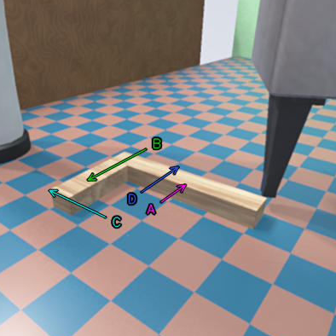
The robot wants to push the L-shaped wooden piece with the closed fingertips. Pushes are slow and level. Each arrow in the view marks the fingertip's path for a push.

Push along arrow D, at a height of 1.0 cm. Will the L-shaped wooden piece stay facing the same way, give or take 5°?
Yes.

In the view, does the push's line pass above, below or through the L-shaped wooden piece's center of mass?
Through it

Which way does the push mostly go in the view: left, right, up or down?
right
